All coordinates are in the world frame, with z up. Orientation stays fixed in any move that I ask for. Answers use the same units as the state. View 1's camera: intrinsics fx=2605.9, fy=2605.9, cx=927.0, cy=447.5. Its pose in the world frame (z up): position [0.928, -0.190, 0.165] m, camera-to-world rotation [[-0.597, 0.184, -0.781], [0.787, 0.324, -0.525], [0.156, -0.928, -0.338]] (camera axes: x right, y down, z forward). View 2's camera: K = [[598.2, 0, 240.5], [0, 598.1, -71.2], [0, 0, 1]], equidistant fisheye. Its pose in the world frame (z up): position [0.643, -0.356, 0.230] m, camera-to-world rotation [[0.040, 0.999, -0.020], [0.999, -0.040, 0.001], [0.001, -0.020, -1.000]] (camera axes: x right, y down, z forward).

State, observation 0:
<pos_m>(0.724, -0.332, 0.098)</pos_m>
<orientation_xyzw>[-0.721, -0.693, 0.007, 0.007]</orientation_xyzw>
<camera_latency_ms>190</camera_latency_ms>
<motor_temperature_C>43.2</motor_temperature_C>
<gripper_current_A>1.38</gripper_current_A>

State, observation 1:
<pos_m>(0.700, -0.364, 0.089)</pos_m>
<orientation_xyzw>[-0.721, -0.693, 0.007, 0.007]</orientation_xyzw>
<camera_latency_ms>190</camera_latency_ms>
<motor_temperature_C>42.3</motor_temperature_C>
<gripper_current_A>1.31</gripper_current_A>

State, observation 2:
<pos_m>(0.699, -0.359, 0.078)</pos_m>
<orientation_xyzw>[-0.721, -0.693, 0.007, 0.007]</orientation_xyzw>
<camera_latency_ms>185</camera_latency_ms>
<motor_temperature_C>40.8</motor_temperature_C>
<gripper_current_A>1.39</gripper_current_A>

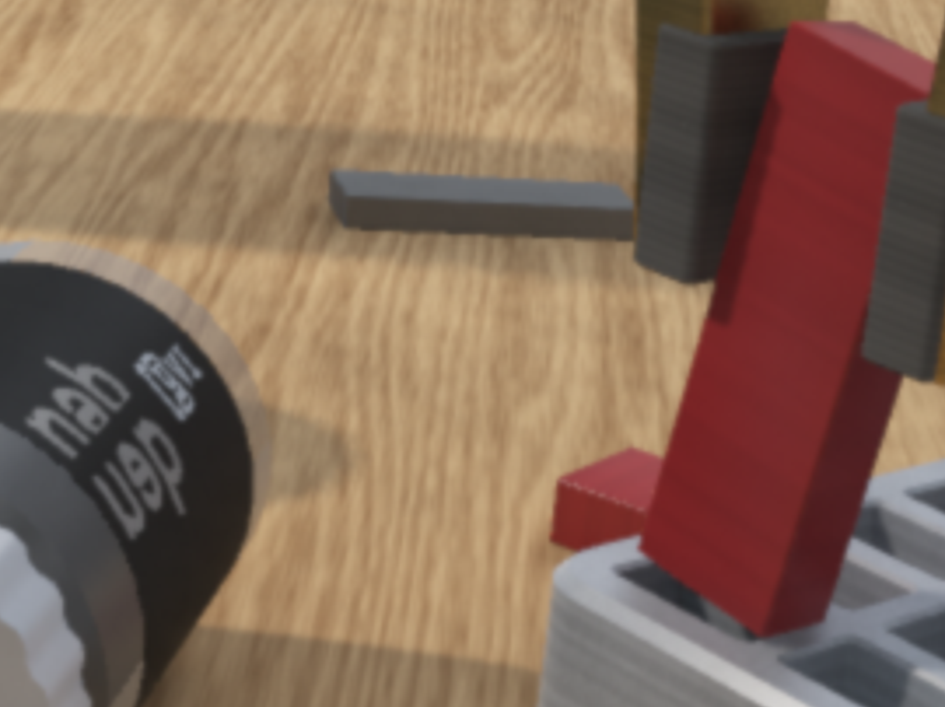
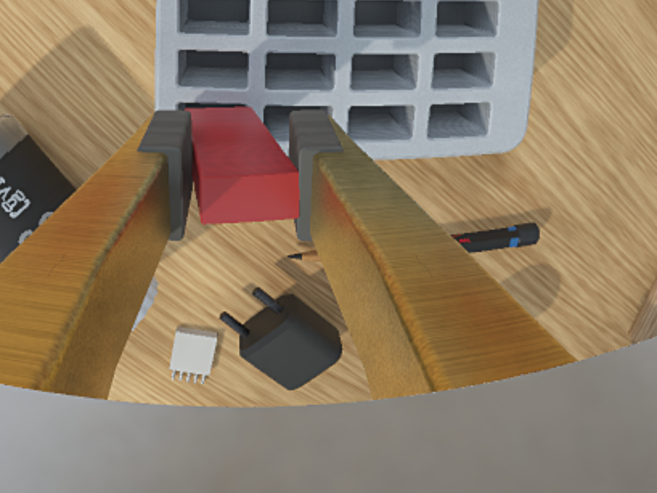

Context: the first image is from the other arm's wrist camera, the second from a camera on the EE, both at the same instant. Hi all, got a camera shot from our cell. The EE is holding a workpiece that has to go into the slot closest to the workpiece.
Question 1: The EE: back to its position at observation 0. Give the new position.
(0.724, -0.332, 0.098)

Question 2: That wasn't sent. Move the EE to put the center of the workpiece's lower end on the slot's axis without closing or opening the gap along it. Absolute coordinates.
(0.699, -0.361, 0.078)

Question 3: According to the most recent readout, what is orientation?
[-0.721, -0.693, 0.007, 0.007]

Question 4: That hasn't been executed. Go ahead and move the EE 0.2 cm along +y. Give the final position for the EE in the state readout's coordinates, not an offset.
(0.699, -0.357, 0.078)
